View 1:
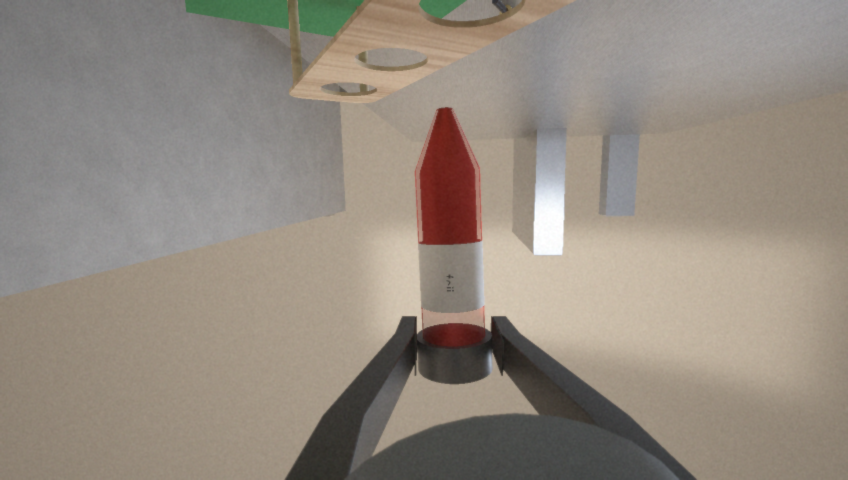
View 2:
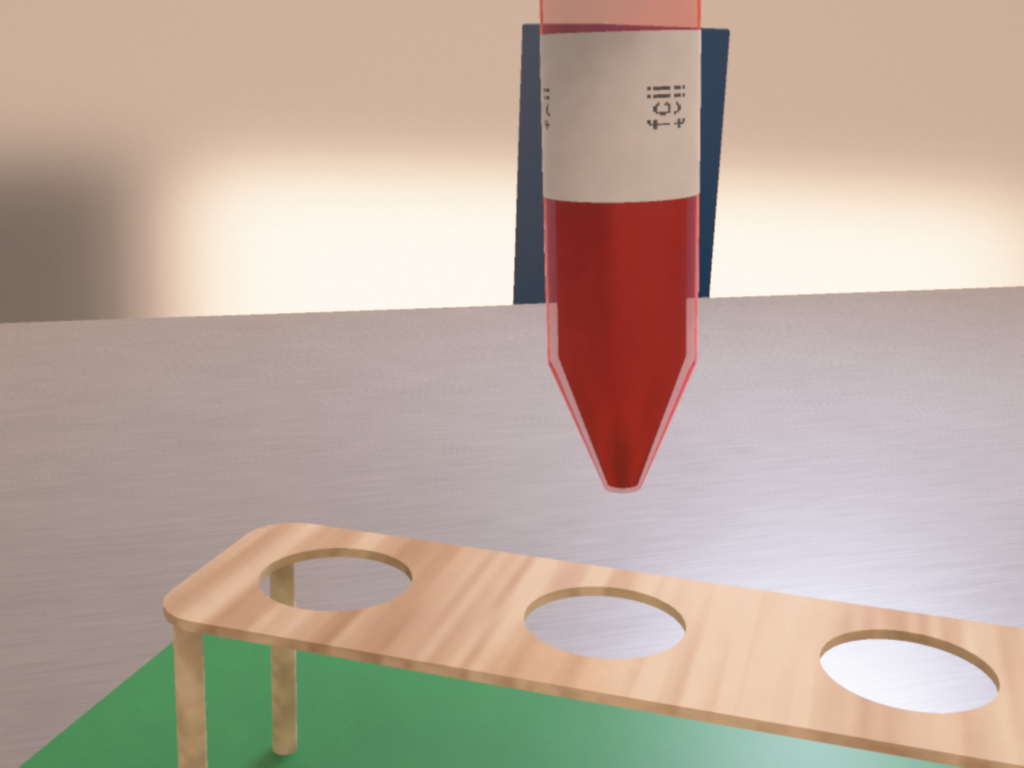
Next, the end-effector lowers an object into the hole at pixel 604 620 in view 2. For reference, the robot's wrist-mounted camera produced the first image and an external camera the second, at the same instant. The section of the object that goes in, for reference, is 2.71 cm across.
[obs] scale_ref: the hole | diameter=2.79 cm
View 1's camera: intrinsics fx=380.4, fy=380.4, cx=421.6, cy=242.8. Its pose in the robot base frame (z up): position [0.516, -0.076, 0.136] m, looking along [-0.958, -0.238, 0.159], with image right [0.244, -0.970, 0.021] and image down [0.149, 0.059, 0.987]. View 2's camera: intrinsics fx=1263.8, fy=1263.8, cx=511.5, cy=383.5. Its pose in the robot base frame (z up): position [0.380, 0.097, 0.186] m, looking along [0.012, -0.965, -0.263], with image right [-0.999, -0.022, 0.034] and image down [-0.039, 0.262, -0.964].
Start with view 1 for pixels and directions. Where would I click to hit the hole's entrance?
[391, 60]

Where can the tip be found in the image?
[444, 109]

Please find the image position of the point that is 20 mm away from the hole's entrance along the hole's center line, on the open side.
[393, 115]

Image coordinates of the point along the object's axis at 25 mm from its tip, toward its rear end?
[447, 171]

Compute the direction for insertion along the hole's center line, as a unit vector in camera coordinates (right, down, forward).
[-0.02, -0.99, -0.16]

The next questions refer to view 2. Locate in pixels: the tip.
[622, 487]

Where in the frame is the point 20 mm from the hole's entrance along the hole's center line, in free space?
[611, 511]

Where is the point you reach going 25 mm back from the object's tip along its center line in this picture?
[621, 355]

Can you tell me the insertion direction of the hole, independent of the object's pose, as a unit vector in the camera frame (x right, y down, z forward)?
[-0.03, 0.96, 0.26]

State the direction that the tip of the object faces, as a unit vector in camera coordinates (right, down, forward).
[0.03, 0.97, 0.25]

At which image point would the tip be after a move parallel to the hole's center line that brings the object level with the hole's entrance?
[617, 569]

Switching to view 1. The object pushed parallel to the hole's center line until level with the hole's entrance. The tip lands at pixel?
[444, 66]

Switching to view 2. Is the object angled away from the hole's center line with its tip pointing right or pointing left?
Right

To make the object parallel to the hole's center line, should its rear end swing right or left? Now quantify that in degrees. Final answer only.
4 degrees right

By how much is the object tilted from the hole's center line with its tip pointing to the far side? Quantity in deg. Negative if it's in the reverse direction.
0

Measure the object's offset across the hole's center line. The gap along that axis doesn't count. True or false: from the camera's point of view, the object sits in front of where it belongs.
False

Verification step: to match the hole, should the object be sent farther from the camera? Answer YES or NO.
NO

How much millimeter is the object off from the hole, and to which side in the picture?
1.8 mm to the right

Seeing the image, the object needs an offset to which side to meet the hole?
The left

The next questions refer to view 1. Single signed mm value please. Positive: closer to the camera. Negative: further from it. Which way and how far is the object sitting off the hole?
-8.7

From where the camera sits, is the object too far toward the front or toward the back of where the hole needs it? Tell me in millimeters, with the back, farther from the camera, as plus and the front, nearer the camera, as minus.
+8.7 mm

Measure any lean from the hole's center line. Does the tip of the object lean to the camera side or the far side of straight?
It leans to the far side, by 3°.

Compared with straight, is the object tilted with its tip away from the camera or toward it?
It's tilted with its tip away from the camera.
